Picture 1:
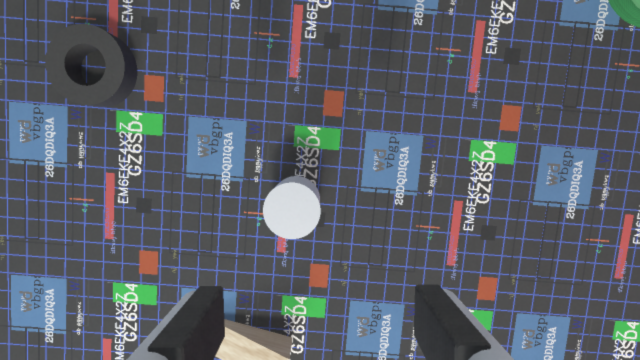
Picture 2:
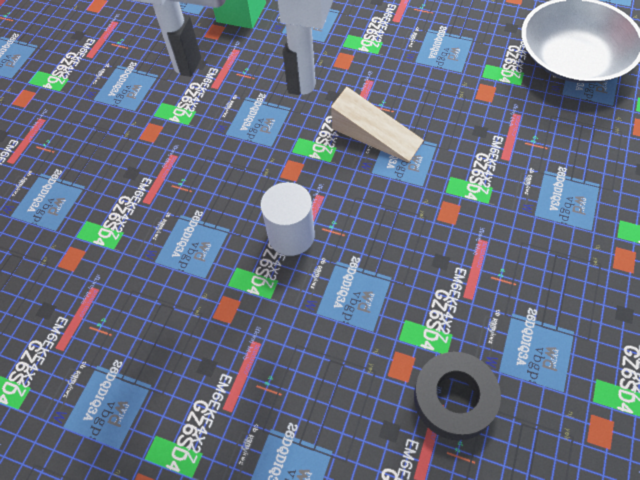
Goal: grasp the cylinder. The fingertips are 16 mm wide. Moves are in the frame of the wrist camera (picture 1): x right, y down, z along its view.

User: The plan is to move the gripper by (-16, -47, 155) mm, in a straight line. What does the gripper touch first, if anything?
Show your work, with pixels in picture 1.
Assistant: Path of the gripper's tip: (319, 311) to (300, 177)
Height above the table: 181 mm to 22 mm
Nothing is in the way.
Answer: Nothing

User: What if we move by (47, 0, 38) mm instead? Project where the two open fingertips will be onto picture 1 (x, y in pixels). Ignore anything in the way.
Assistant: (351, 279) and (494, 279)

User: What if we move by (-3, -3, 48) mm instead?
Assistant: (246, 268) and (380, 267)

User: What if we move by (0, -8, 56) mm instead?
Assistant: (254, 253) and (382, 252)

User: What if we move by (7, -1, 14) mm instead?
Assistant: (253, 295) and (422, 294)

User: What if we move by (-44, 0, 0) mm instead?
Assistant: (94, 312) and (284, 310)

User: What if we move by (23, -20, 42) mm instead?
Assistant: (298, 235) and (437, 234)

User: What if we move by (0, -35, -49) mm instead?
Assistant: (155, 232) and (481, 230)
